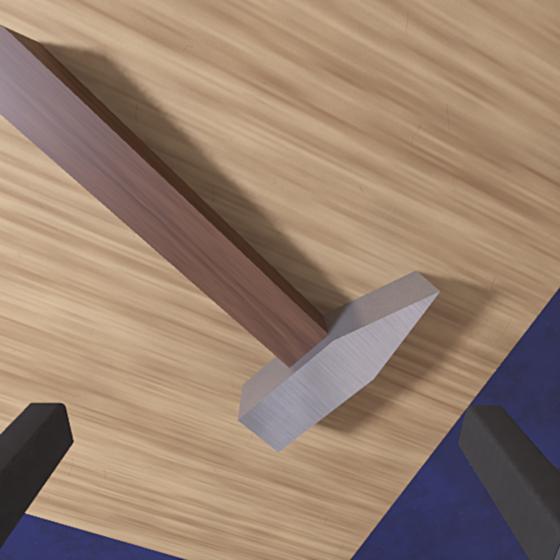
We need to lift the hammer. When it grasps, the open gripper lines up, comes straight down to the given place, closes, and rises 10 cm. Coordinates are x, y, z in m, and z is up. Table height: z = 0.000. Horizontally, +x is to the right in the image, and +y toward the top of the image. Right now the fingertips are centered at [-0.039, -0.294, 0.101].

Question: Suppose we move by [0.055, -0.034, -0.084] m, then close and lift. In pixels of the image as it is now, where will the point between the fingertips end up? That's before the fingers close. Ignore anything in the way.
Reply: [387, 354]

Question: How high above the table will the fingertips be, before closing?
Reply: 0.017 m

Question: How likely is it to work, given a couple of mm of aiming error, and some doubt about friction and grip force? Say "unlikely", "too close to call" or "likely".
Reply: unlikely
